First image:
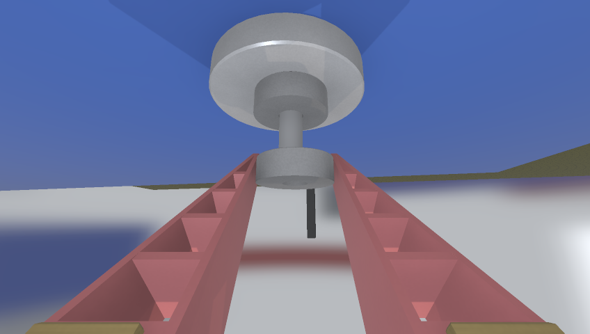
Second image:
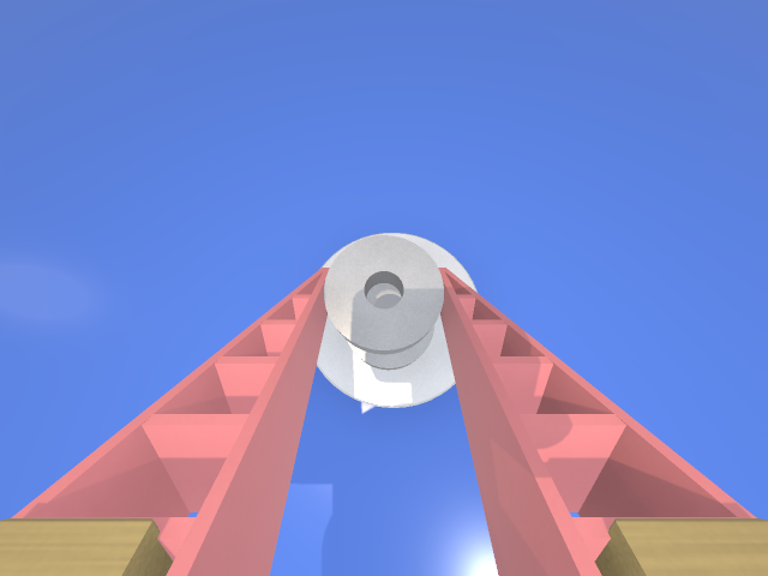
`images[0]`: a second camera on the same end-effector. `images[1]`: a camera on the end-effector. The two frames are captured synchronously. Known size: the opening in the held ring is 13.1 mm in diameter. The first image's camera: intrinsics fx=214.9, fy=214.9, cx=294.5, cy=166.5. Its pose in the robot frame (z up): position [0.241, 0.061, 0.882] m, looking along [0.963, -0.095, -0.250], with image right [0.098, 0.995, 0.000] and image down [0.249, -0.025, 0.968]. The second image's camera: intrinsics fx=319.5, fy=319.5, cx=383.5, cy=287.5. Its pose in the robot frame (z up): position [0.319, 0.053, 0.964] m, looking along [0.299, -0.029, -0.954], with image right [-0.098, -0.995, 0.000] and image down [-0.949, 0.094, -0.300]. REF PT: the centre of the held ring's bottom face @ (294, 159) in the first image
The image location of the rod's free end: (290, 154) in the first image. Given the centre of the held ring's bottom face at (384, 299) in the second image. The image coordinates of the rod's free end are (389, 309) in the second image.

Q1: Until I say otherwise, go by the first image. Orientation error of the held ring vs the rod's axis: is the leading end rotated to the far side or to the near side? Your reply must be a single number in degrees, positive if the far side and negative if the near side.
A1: 0
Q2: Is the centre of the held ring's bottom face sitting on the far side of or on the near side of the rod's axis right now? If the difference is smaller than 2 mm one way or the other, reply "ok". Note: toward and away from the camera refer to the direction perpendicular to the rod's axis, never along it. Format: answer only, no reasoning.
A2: Far side
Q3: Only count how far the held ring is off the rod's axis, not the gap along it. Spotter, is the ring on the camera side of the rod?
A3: No
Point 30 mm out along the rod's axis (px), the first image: (290, 214)
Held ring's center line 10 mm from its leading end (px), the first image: (294, 178)
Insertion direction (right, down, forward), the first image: [0.00, -0.97, 0.25]
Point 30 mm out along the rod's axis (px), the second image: (391, 284)
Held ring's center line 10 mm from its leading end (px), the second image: (384, 292)
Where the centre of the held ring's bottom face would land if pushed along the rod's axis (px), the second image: (384, 301)
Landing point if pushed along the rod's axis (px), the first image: (294, 156)
